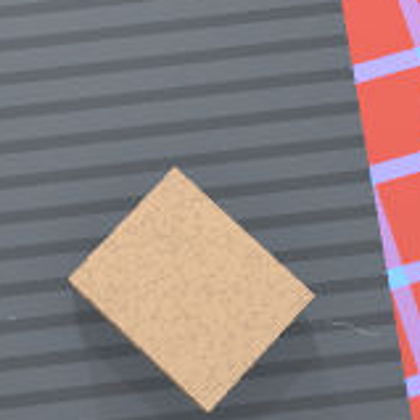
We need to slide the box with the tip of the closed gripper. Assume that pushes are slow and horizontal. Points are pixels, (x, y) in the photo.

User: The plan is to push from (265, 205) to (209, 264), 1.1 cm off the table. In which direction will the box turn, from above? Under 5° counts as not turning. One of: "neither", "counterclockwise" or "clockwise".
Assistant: neither
